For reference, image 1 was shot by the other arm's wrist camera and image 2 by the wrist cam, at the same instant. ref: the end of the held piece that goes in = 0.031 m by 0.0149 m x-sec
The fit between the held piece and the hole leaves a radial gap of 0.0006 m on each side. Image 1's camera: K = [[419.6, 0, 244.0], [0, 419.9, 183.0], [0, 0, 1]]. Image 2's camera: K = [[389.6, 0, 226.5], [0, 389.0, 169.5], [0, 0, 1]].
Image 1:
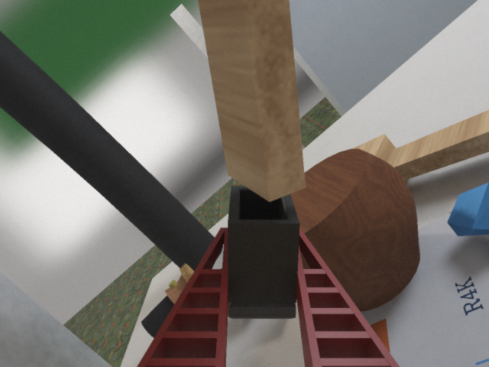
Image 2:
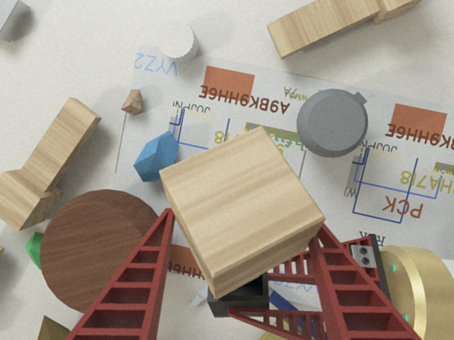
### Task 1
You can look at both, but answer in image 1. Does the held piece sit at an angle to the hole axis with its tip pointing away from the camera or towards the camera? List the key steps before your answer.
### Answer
If it were straight, the held piece would be seen about 73° from end-on
It's seen about 66° from end-on
Its rear end leans 73 - 66 = 7° towards the camera, so its tip points away from the camera
Answer: away

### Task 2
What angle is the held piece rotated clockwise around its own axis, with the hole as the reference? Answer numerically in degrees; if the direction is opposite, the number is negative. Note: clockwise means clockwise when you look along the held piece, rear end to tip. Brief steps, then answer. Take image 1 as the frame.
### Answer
Across its tip, its midline runs from [246, 187] to [281, 174]
Matched to the hole, that would run from [244, 183] to [284, 178]
So it's rolled about 28° counterclockwise
Answer: -28

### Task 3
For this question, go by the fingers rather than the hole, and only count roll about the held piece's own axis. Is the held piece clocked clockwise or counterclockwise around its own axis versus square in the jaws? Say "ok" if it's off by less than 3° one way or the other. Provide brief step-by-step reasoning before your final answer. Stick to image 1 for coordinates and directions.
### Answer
Across its tip, its midline runs from [246, 187] to [281, 174]
Square in the fingers, that would run from [244, 183] to [284, 178]
So it's rolled about 28° counterclockwise
Answer: counterclockwise

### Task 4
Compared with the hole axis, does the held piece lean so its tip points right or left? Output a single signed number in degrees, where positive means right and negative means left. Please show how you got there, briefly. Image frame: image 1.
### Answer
Tip at [264, 181]
50 mm back along its center line: [245, 40]
If it were straight, that would be at [266, 37]
The difference has a component of 20.5 px left
At about 3.06 px/mm, that's 20.5 / 3.06 = 6.7 mm
Its rear end leans asin(6.7 / 50) = 8° that way, so its tip points right
Answer: 8

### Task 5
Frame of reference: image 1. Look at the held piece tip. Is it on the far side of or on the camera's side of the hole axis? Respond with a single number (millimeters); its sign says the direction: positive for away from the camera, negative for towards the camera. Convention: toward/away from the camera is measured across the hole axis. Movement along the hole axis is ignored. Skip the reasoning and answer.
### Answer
3.0

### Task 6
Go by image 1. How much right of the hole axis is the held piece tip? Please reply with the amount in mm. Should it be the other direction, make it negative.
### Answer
1.0

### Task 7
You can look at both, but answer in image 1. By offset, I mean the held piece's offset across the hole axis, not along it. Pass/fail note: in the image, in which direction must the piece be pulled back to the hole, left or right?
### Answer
Left
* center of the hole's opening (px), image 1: [261, 202]
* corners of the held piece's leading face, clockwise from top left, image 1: [227, 175], [260, 164], [305, 187], [269, 201]
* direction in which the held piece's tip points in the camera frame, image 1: [0.14, 0.90, 0.41]
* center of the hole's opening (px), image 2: [237, 283]
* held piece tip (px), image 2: [232, 277]
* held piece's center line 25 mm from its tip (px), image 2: [233, 267]
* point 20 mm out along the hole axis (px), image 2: [235, 271]
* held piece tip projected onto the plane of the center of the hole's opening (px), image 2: [233, 281]
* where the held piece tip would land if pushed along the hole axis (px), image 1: [264, 199]

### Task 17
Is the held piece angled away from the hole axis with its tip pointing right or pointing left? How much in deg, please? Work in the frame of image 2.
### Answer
5° left
